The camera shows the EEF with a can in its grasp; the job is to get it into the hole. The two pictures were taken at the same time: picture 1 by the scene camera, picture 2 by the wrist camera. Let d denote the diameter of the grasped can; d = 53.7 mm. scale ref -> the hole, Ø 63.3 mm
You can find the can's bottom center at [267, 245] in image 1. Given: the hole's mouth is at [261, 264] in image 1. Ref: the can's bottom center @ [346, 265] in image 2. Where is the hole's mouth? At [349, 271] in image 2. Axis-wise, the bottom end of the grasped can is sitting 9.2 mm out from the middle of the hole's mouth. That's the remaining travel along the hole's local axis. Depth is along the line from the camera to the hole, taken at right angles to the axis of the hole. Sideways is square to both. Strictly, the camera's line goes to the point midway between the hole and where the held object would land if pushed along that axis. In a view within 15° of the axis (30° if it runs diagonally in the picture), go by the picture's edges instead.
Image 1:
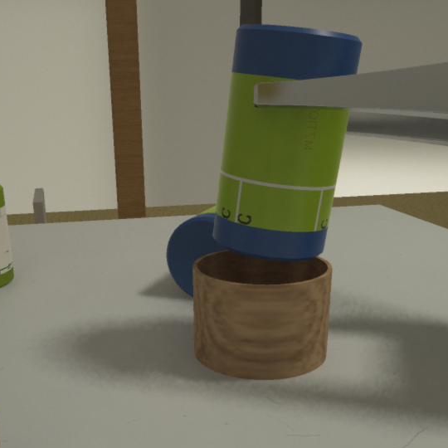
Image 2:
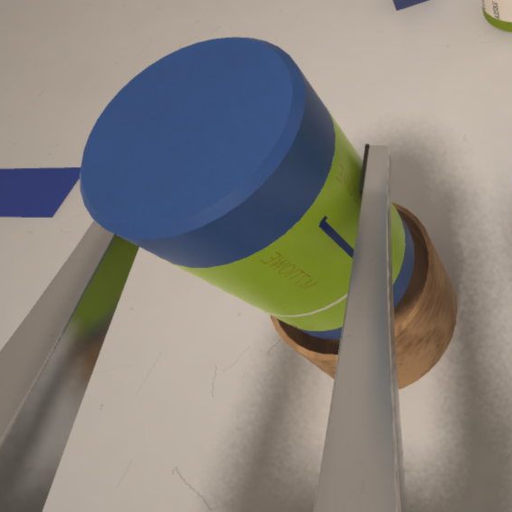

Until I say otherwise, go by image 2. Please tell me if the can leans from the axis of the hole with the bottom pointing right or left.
right

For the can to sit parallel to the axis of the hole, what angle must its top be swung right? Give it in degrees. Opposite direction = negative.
4.5

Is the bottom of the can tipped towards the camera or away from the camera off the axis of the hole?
away

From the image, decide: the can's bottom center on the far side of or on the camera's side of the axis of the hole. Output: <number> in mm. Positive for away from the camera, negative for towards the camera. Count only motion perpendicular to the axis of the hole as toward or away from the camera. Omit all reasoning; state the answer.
-3.2

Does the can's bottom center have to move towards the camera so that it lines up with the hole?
no
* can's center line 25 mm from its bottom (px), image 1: [275, 194]
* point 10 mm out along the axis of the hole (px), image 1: [262, 244]
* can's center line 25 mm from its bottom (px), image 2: [318, 240]
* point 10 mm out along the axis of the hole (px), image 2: [340, 259]
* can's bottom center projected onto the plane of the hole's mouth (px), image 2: [354, 276]
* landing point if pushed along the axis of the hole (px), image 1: [266, 263]

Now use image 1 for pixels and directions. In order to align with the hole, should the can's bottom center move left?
yes

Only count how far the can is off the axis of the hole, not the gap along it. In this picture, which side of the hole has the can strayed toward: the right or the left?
It has strayed toward the right.
